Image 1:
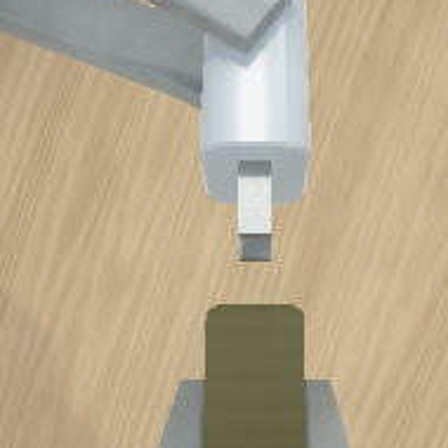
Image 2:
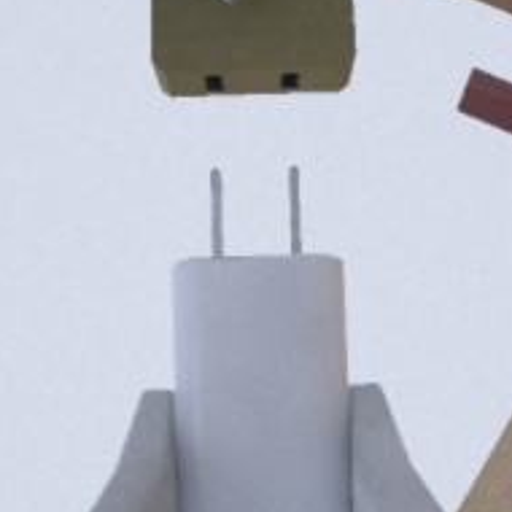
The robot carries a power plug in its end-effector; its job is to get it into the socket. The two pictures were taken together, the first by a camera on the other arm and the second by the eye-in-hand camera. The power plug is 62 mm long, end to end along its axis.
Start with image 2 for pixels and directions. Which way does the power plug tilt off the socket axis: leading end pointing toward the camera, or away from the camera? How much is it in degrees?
0 degrees
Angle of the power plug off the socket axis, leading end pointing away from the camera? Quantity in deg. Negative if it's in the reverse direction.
0
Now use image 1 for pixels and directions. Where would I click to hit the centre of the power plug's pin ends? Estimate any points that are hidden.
(255, 249)
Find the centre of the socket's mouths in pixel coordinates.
(254, 327)
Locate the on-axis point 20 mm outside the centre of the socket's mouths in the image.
(255, 228)
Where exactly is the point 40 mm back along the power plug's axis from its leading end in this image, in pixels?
(255, 74)
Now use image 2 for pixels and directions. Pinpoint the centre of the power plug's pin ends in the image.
(254, 171)
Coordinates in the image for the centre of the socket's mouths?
(252, 82)
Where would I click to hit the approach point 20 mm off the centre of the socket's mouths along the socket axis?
(255, 197)
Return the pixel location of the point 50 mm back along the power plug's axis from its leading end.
(264, 479)
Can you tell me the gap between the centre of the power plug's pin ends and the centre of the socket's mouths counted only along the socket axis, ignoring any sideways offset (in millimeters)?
15.6 mm
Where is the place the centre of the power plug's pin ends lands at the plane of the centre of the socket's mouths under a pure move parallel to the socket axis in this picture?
(252, 82)
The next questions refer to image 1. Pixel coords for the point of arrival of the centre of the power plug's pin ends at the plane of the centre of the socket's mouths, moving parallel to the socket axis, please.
(254, 327)
